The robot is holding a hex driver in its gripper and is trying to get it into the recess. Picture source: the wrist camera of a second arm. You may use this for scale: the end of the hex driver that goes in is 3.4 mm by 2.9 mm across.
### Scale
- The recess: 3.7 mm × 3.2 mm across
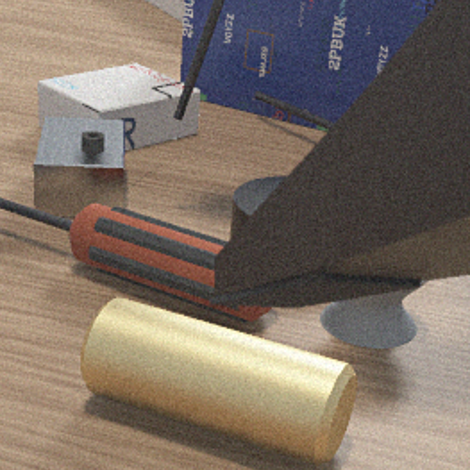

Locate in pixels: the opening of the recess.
(92, 135)

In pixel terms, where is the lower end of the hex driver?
(177, 118)

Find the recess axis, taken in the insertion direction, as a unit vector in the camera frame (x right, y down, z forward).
[-0.07, 0.82, 0.56]

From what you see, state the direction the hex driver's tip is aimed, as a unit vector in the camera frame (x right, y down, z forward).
[-0.34, 0.80, 0.49]

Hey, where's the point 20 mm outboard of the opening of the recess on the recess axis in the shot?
(93, 73)

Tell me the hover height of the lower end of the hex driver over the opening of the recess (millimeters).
6.6 mm

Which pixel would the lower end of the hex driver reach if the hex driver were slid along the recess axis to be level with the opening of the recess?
(176, 138)

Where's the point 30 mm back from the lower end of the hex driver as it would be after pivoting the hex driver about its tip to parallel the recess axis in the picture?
(182, 24)

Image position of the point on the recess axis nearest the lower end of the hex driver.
(92, 115)

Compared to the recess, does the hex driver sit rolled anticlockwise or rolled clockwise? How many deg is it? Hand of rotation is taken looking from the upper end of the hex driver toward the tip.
Hard to tell from this view: somewhere between 39° clockwise and 42° anticlockwise. A closer look or another angle would help.

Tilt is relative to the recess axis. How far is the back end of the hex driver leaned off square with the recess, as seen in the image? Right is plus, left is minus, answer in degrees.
16°

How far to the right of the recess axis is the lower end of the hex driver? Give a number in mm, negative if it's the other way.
27.6

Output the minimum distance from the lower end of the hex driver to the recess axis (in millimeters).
27.7 mm
